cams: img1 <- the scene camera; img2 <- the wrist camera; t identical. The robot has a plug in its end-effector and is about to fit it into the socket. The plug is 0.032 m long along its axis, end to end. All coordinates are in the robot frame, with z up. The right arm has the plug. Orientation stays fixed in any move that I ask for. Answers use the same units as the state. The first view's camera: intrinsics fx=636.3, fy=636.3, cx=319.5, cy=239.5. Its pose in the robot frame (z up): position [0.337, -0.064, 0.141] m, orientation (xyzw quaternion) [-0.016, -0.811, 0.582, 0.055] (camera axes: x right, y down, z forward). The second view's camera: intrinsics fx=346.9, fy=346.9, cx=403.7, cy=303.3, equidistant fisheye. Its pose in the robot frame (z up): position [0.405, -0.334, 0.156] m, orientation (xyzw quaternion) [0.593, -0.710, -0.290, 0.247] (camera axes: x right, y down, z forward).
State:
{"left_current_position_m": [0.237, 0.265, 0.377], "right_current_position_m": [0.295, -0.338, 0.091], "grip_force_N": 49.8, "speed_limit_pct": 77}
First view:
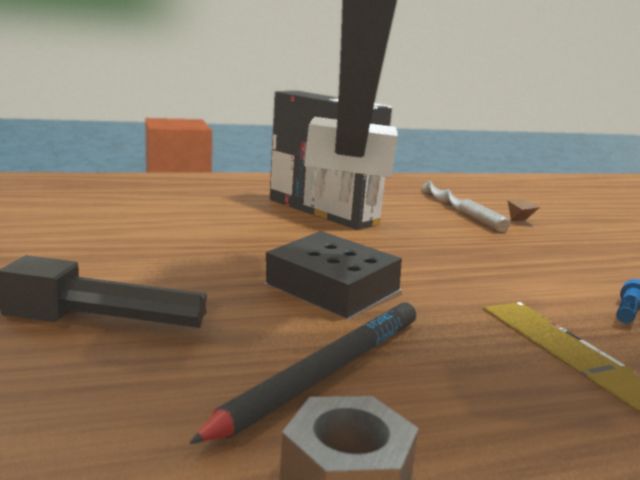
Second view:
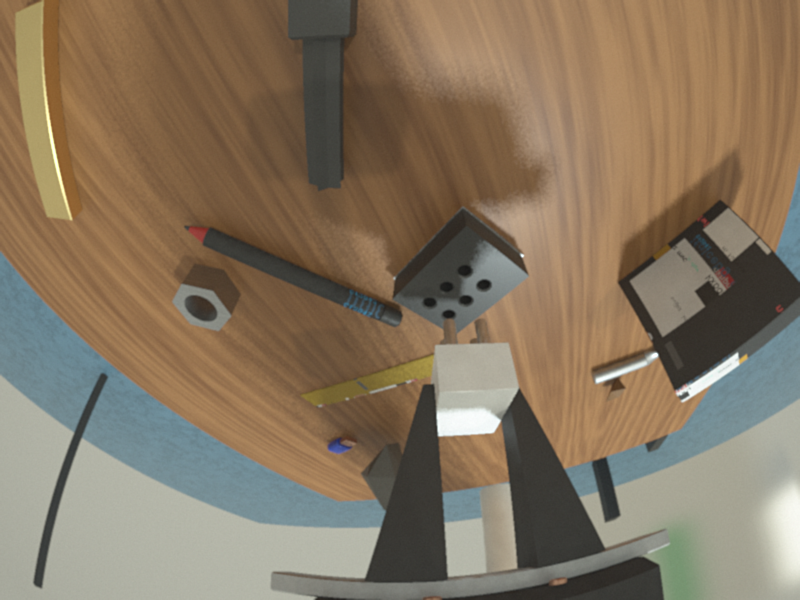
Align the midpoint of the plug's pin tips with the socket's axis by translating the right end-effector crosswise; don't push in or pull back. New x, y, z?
[0.295, -0.338, 0.091]
